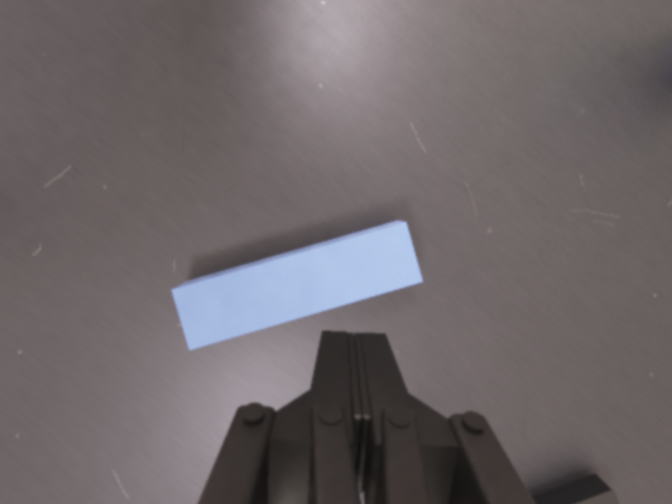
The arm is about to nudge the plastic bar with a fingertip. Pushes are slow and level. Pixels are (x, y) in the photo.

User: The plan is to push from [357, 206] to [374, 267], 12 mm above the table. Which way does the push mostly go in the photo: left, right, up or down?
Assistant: down

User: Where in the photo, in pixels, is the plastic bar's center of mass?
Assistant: [300, 281]

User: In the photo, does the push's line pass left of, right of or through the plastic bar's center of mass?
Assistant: Right of it

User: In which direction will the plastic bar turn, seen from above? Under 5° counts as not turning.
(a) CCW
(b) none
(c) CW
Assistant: c
